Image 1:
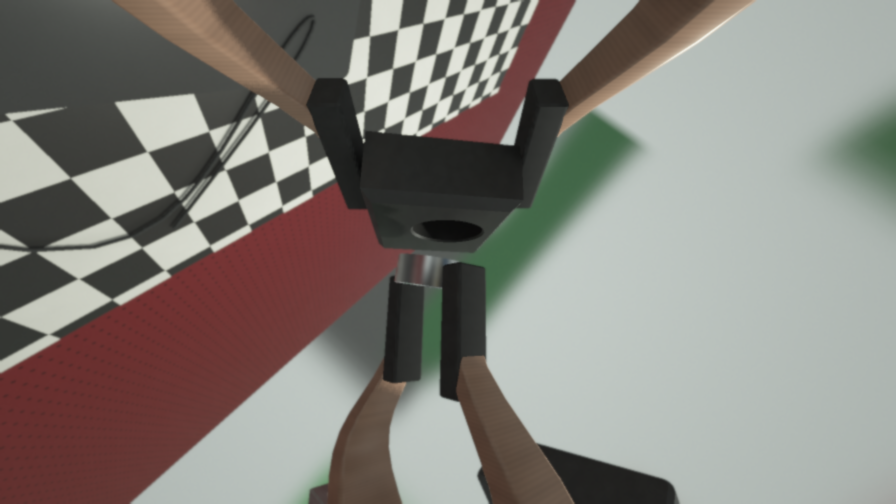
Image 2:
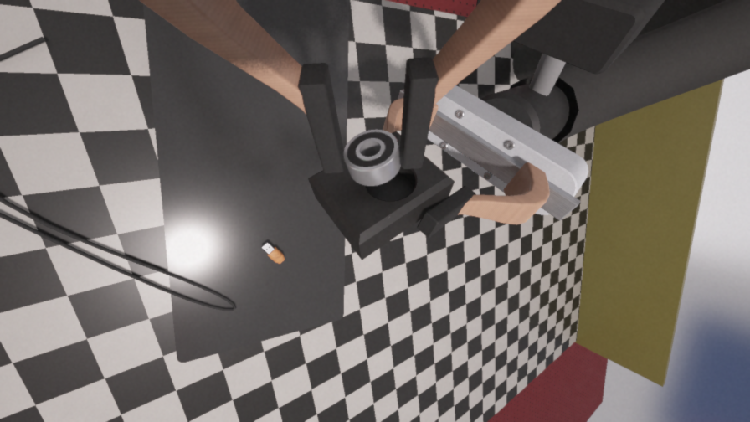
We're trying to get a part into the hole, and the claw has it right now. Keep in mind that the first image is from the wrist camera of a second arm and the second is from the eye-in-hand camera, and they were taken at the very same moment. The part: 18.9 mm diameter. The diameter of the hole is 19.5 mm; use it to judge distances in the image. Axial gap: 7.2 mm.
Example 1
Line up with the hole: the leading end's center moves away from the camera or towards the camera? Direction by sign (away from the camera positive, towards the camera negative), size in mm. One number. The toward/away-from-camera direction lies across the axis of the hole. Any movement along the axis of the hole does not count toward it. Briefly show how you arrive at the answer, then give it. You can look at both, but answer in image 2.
Image 2: leading end at [374, 164], hole at [389, 178]
Image 1: leading end at [431, 259], hole at [447, 232]
Let g be the gap along the axis, d the offset away from image 2's camera, and s the offset to the right in image 2
s ≈ -5.5 mm
In image 2 it looks 4.9 mm out along the axis: 0.63 g + 0.78 d + 0.04 s = 4.9
In image 1 it looks 7.9 mm out along the axis: 0.95 g - 0.21 d - 0.22 s = 7.9
Solving: g = 7.2 mm, d = 0.7 mm
Answer: -0.7

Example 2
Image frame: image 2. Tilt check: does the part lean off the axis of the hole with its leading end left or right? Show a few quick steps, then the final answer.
Leading end at [374, 164]
10 mm back along its center line: [368, 143]
If it were straight, that would be at [373, 143]
The difference has a component of 5.2 px left
At about 3.09 px/mm, that's 5.2 / 3.09 = 1.7 mm
Its back end leans asin(1.7 / 10) = 10° that way, so its leading end points right
Answer: Right

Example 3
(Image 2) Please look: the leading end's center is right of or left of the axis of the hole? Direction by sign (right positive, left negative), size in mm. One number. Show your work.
Leading end at [374, 164], hole at [389, 178]
Gap along the axis ≈ 7.2 mm
Pushed straight in, it lands at [375, 177]
Its miss has a component of 14.5 px left
Scale that way ≈ 2.64 px/mm
Offset = 14.5 / 2.64 = 5.5 mm
Answer: -5.5

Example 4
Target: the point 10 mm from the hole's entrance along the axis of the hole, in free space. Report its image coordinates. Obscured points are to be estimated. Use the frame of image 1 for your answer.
[446, 267]

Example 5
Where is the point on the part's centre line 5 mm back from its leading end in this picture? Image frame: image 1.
[429, 276]

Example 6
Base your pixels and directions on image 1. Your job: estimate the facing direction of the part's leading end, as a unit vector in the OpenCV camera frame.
[0.14, -0.98, 0.12]

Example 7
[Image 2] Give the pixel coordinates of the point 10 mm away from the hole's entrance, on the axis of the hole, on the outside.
[390, 160]

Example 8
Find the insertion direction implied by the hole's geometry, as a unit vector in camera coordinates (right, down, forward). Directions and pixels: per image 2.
[0.03, 0.52, 0.85]

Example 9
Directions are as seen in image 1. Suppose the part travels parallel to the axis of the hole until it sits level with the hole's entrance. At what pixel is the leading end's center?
[432, 235]

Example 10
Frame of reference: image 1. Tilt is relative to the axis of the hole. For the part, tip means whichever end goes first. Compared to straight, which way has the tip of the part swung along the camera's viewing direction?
Toward the camera

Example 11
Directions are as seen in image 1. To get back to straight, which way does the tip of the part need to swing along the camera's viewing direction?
Away from the camera
